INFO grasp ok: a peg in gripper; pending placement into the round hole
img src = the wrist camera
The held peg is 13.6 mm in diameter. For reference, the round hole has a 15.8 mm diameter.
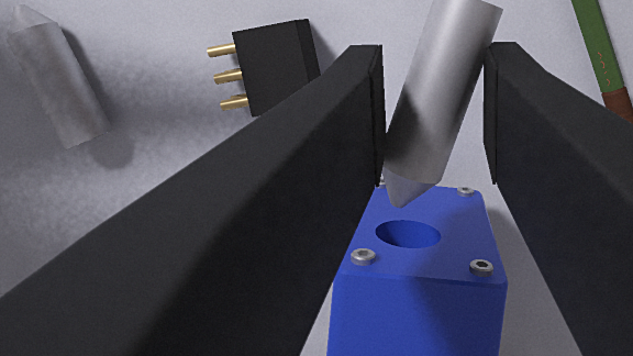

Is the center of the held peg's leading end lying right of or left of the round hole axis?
left
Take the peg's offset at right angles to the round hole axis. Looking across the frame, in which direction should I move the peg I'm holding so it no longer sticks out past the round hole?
To the right.
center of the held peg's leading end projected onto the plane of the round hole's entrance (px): (390, 265)
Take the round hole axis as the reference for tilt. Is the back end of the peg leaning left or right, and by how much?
Right, 13°
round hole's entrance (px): (408, 233)
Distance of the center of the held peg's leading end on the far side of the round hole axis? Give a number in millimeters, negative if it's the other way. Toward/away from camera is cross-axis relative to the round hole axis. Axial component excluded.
-16.9
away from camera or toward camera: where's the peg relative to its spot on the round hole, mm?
toward camera, 16.9 mm
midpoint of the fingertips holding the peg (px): (434, 94)
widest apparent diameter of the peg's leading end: 13 px
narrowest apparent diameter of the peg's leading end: 5 px
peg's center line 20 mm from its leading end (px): (429, 114)
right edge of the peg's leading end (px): (403, 206)
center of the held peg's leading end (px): (396, 204)
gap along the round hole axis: 13.2 mm
